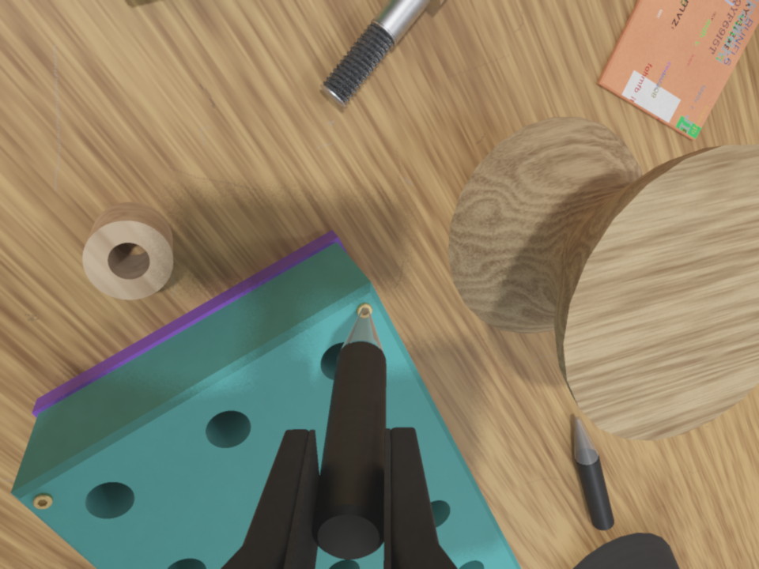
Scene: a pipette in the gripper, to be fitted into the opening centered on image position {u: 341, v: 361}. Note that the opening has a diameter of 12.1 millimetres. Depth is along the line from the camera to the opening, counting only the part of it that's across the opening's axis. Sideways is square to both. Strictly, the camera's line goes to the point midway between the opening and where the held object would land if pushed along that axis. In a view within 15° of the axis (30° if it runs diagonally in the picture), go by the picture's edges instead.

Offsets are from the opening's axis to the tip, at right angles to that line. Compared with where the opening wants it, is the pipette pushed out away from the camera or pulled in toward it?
Pulled in

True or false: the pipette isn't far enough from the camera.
True

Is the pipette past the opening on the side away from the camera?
No

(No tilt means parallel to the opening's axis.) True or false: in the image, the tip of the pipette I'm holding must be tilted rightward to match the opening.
False

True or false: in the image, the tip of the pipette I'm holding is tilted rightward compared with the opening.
True

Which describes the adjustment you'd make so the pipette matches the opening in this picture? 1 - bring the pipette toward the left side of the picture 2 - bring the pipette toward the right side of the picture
1

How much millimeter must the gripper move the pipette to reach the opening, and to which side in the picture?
12.8 mm to the left

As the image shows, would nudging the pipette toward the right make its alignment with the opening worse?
Yes
